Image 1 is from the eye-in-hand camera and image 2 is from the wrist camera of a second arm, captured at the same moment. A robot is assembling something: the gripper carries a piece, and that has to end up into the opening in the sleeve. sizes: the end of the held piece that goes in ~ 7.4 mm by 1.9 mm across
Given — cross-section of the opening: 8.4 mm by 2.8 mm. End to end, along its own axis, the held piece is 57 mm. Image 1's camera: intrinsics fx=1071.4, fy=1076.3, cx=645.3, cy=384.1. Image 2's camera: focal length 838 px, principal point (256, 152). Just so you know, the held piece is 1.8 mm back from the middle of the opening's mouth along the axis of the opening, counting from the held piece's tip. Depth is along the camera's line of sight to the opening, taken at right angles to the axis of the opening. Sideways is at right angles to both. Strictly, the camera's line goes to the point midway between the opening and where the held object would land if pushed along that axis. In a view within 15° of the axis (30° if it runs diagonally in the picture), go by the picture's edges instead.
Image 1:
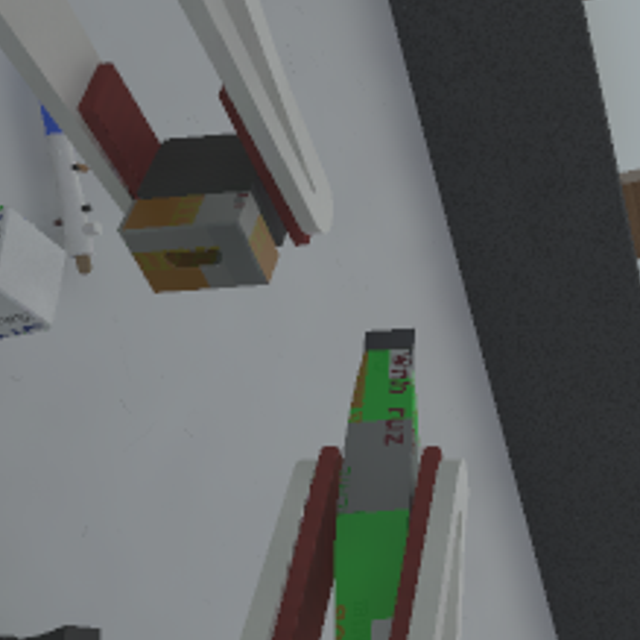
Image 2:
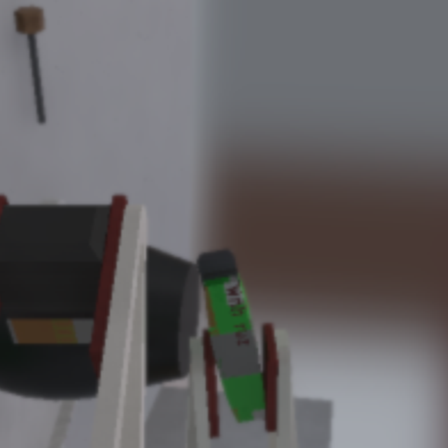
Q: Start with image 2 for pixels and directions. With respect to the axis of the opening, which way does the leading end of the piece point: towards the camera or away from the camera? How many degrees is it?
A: 2° away
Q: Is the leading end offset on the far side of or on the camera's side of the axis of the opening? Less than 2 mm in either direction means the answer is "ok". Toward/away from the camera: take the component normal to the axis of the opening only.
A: far side
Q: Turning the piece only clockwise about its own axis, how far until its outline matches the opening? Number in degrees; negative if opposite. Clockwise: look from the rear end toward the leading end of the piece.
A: -6
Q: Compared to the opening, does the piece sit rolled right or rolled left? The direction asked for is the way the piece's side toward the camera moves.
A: right
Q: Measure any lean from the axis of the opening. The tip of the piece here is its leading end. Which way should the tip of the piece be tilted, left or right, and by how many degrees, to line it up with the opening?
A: Right, 6 degrees
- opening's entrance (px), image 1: (194, 260)
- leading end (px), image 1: (391, 333)
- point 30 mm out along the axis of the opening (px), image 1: (127, 419)
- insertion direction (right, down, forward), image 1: [0.00, -0.74, 0.67]
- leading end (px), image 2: (214, 254)
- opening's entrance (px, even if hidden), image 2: (71, 315)
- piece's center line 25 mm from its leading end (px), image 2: (232, 331)
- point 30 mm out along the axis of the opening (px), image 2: (93, 405)
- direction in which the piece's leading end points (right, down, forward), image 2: [-0.12, -0.74, -0.66]
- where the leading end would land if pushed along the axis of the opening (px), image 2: (214, 248)
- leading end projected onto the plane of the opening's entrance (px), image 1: (392, 325)
